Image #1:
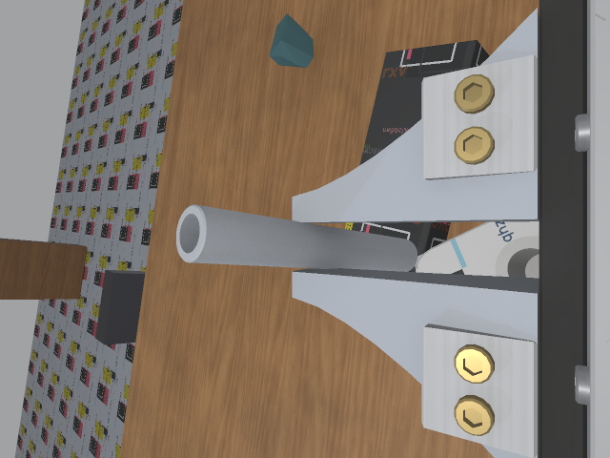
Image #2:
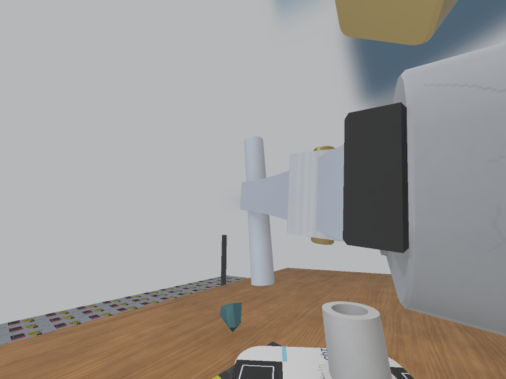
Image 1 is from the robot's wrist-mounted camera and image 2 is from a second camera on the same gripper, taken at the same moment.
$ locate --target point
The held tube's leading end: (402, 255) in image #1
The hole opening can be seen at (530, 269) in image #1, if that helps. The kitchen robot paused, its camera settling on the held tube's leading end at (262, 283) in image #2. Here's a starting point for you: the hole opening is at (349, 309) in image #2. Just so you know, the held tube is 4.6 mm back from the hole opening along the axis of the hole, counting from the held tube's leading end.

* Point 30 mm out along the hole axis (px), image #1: (489, 262)
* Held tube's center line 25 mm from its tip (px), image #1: (350, 250)
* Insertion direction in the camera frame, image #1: [0.68, 0.12, 0.72]
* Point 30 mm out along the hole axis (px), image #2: (335, 217)
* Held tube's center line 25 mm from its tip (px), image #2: (259, 225)
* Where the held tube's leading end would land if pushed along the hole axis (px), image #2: (263, 295)
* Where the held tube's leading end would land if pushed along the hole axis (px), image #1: (409, 256)
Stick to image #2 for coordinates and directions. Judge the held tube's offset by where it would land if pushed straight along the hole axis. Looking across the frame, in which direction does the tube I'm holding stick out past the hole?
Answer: To the left.
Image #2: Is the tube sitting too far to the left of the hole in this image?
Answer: Yes
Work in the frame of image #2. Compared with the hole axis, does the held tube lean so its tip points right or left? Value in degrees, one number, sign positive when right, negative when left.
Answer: 2
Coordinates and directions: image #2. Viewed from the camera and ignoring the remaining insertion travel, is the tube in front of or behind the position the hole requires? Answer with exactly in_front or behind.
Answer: behind
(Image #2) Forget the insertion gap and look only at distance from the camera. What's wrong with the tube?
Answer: Too far from the camera.
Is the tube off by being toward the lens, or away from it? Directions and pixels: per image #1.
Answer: Away from the lens, 33.5 mm.
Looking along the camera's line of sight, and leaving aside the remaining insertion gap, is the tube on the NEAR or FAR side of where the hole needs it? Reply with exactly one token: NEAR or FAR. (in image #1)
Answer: FAR
